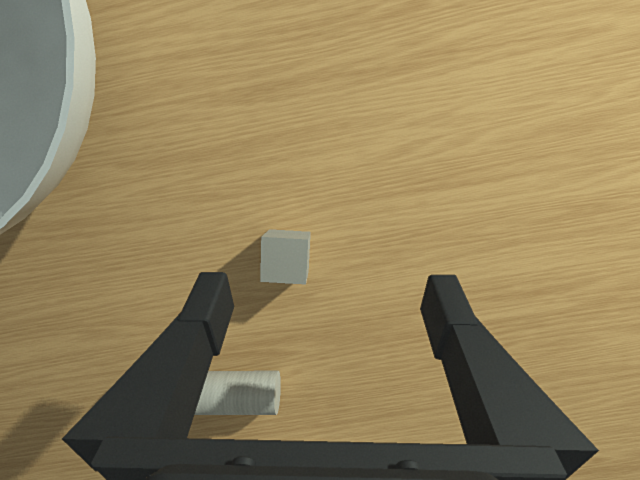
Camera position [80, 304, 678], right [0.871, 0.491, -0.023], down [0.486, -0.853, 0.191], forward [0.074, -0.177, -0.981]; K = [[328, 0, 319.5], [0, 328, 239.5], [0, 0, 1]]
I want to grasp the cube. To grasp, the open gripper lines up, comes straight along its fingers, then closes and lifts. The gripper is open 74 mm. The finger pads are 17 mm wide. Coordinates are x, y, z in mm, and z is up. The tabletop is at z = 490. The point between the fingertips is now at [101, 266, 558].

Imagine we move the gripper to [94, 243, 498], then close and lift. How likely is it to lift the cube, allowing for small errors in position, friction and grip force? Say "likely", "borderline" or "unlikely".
borderline

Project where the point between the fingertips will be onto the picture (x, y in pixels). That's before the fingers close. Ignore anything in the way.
[296, 281]

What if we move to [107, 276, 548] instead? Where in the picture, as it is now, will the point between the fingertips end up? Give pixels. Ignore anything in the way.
[352, 269]

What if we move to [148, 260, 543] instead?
[412, 340]

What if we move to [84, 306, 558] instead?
[341, 176]

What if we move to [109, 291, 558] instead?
[379, 246]

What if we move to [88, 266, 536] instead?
[301, 260]

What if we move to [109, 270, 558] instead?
[350, 291]

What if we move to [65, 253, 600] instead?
[180, 322]

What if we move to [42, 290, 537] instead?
[234, 160]
